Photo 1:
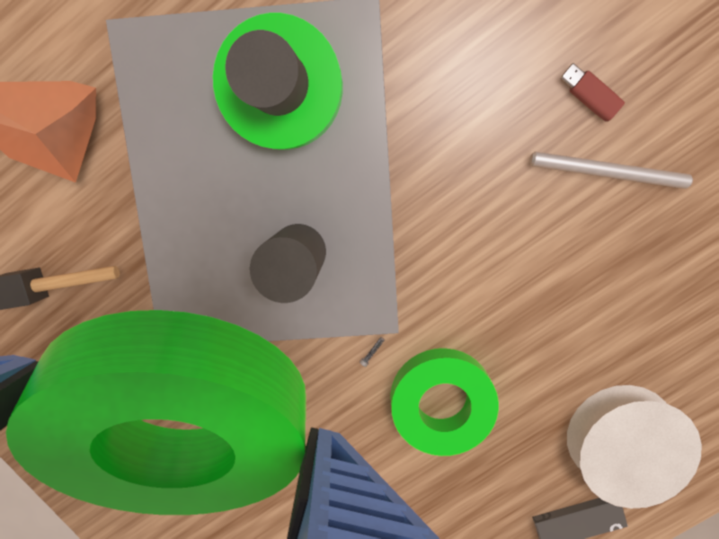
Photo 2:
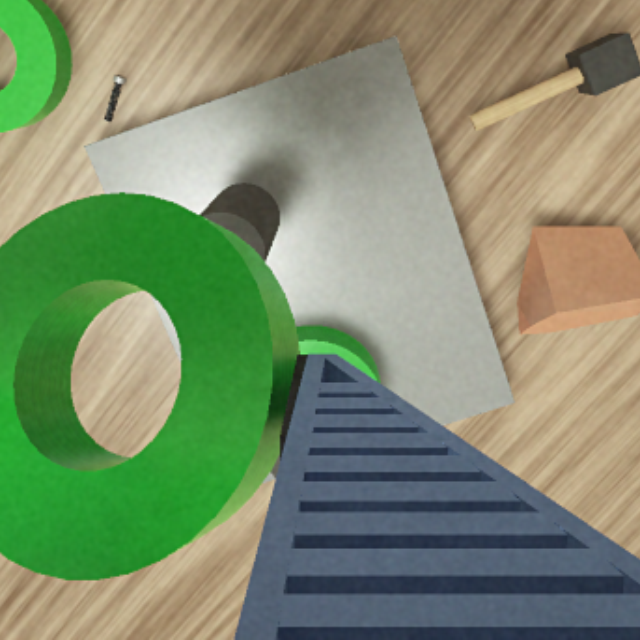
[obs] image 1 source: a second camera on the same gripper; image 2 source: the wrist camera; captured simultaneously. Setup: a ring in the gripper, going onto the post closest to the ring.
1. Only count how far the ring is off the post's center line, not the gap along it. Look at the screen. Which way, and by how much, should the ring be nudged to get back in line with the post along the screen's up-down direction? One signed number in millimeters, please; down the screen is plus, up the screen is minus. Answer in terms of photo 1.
-7.4 mm
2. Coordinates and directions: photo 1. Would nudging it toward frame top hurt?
No
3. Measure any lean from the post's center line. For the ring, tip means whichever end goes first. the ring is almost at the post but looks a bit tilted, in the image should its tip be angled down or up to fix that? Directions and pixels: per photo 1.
its tip should be angled down.
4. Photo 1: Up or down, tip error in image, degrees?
Up 29.7°
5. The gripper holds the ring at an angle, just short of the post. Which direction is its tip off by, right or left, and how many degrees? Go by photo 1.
Left, 4.7 degrees
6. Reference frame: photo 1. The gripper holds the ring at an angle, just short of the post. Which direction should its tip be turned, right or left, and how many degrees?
Right, 4.7 degrees
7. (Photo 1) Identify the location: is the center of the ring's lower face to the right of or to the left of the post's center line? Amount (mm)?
6.8 mm left
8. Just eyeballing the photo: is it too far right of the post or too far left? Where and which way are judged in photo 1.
It's too far left.
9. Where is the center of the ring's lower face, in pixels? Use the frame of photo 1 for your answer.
(179, 396)
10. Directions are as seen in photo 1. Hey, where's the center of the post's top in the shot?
(283, 270)
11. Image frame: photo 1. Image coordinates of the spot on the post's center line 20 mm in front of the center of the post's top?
(273, 283)
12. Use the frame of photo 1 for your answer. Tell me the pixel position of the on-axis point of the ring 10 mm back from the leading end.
(168, 440)
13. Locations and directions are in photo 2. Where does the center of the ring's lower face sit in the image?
(143, 371)
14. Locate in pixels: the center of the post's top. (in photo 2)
(222, 254)
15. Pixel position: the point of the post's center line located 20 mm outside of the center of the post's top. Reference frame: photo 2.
(208, 277)
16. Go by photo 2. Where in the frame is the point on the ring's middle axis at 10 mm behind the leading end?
(109, 371)
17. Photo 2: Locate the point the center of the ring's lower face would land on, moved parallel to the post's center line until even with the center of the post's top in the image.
(237, 225)
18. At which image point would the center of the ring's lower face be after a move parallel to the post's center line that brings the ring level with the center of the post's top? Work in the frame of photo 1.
(265, 289)
